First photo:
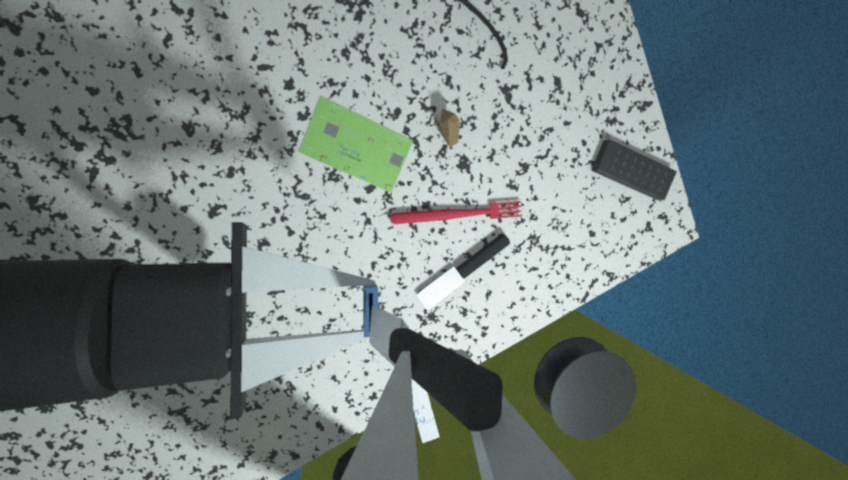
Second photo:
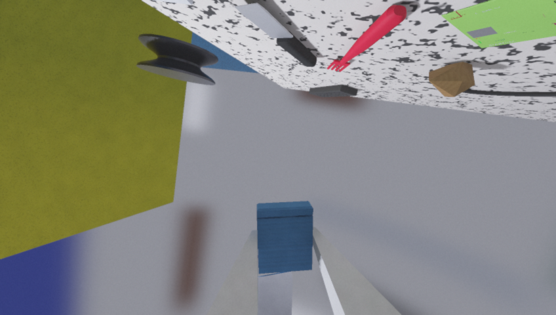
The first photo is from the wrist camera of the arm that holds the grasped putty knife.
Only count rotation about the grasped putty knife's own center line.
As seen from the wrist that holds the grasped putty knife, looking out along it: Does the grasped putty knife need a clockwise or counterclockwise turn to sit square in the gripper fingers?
Counterclockwise
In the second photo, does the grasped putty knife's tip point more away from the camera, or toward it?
Toward
